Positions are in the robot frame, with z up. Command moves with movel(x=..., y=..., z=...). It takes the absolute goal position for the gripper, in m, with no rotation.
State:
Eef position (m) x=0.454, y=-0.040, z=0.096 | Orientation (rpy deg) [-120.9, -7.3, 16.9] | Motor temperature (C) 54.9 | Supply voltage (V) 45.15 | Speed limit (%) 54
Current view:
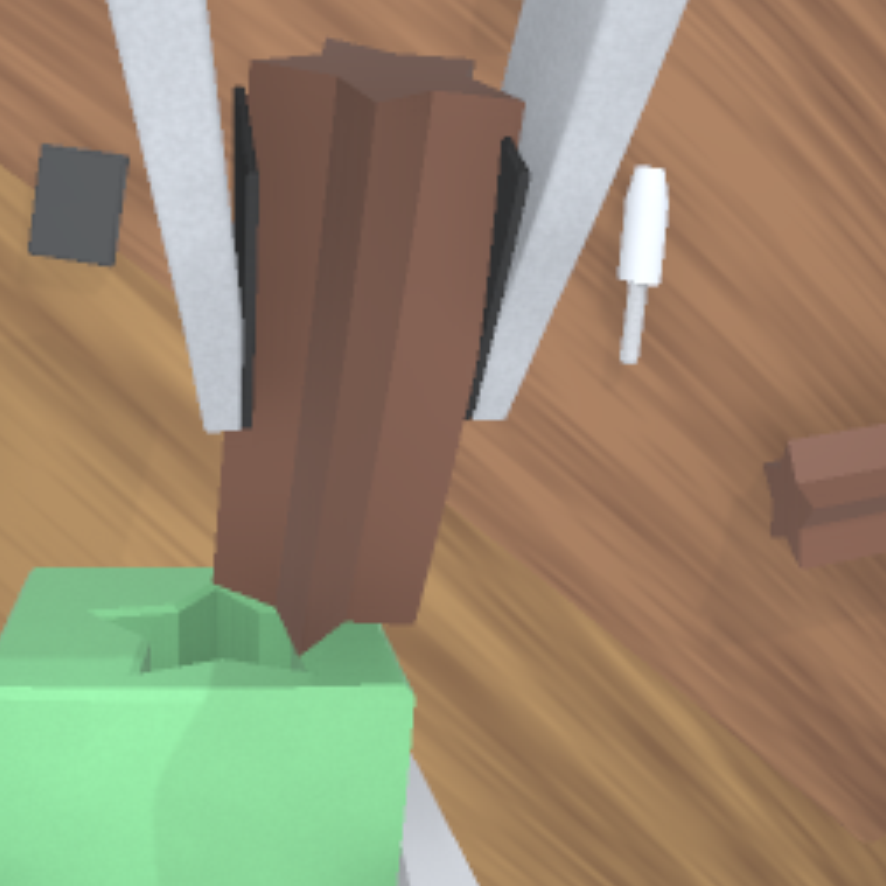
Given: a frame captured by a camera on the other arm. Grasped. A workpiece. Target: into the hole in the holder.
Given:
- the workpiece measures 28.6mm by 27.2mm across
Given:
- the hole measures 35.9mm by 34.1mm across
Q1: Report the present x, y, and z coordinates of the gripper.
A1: x=0.454, y=-0.040, z=0.096

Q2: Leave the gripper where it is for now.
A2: movel(x=0.454, y=-0.040, z=0.096)

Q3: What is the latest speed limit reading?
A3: 54%
